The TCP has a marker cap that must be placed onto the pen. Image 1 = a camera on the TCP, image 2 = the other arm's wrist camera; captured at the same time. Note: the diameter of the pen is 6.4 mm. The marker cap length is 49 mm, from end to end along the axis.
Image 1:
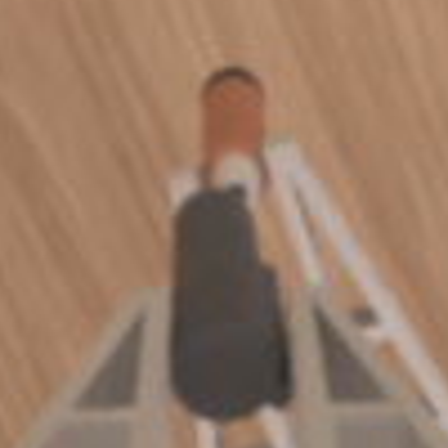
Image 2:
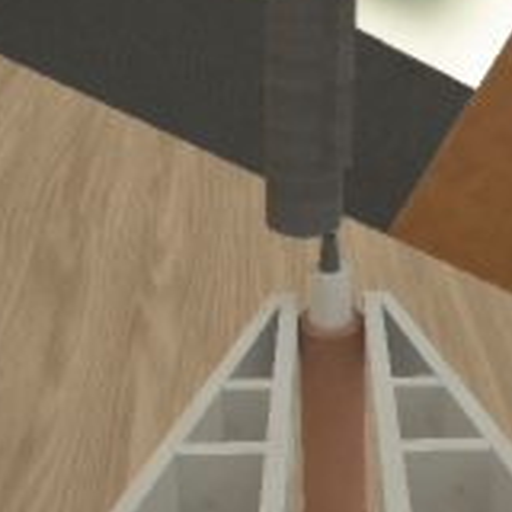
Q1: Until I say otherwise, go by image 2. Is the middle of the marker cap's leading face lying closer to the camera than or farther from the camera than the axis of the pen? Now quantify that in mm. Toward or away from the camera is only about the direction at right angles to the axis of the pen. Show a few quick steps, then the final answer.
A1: Image 2: leading end at (303, 223), pen at (329, 235)
Image 1: leading end at (213, 226), pen at (237, 208)
Let g be the gap along the axis, d the offset away from image 2's camera, and s the offset to the right in image 2
s ≈ -3.5 mm
In image 2 it looks 1.6 mm out along the axis: 0.89 g + 0.45 d + 0.01 s = 1.6
In image 1 it looks 2.2 mm out along the axis: 0.34 g - 0.9 d - 0.28 s = 2.2
Solving: g = 2.1 mm, d = -0.6 mm
Answer: closer, 0.6 mm
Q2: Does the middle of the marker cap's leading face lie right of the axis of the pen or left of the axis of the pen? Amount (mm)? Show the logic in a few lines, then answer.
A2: Leading end at (303, 223), pen at (329, 235)
Gap along the axis ≈ 2.1 mm
Pushed straight on, it lands at (303, 237)
Its miss has a component of 25.2 px left
Scale that way ≈ 7.25 px/mm
Offset = 25.2 / 7.25 = 3.5 mm
Answer: left, 3.5 mm
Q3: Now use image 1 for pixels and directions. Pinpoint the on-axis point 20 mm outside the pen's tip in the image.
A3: (239, 266)
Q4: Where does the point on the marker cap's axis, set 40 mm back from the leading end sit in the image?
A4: (221, 338)
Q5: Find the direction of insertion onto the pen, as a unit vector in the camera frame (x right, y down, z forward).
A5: [-0.01, -0.26, 0.97]
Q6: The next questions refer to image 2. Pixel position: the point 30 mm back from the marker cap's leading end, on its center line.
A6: (307, 7)
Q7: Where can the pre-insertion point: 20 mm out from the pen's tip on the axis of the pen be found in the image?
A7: (326, 98)
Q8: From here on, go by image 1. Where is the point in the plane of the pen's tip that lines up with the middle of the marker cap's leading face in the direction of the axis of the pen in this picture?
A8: (213, 220)
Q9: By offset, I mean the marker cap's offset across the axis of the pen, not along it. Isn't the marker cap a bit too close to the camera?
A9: No
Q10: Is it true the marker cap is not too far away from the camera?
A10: No
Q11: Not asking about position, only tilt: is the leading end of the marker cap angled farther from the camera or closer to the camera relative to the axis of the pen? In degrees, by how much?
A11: farther, 4 degrees
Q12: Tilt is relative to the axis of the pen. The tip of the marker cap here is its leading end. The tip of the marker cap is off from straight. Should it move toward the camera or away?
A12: toward
